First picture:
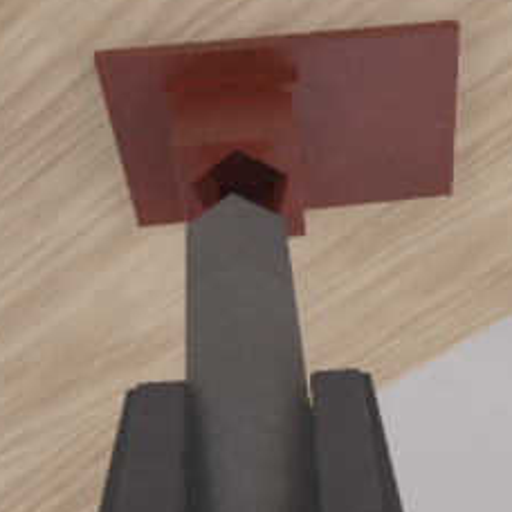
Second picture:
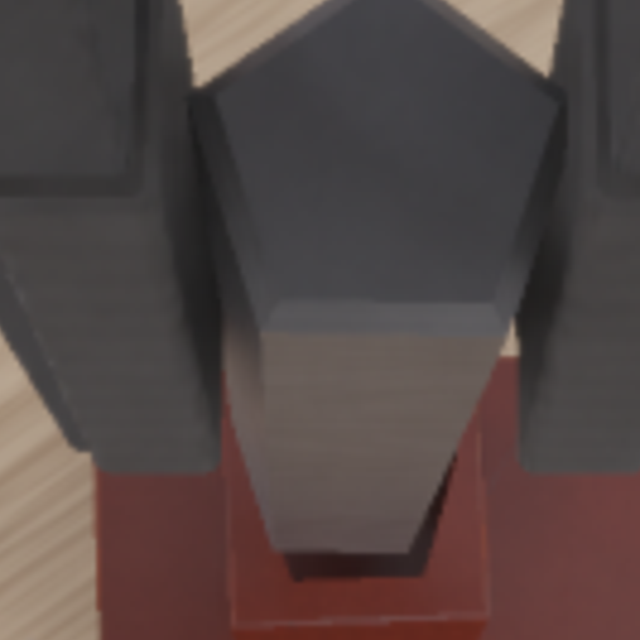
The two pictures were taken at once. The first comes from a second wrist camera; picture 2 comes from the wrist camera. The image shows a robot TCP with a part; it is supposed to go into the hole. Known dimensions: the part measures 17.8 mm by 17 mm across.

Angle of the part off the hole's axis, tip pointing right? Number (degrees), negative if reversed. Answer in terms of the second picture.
-1
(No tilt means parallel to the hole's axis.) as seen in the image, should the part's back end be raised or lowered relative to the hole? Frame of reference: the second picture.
it should be raised.
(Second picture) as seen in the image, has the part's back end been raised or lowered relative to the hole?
it's been lowered.
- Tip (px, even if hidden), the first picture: [236, 230]
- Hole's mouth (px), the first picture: [242, 193]
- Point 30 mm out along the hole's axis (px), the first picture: [245, 294]
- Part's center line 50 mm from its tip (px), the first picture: [252, 458]
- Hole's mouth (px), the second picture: [354, 489]
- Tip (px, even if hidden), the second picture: [340, 462]
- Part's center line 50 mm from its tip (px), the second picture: [368, 282]
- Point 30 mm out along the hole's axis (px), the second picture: [360, 383]
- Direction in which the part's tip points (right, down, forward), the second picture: [-0.04, 0.01, 1.00]
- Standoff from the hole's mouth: 11 mm
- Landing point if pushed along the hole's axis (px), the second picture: [339, 495]
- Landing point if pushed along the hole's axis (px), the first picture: [235, 196]
